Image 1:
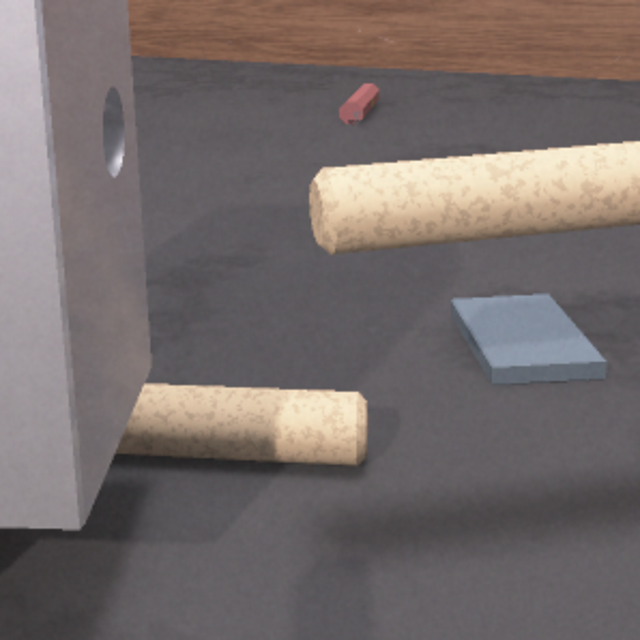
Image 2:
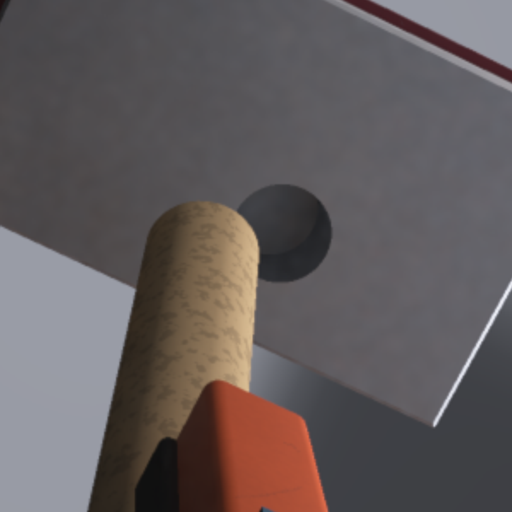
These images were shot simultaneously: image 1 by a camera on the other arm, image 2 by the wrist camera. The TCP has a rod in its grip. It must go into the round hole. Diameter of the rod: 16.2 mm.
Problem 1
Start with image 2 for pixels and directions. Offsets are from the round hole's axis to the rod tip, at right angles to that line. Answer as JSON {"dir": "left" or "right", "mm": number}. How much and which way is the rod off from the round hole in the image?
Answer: {"dir": "left", "mm": 14.9}

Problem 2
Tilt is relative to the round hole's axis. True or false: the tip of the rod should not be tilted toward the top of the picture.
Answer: True

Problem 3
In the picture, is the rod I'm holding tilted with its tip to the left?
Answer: No

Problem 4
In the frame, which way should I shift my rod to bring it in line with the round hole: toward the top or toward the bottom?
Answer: bottom

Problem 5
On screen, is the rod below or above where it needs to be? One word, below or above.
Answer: above
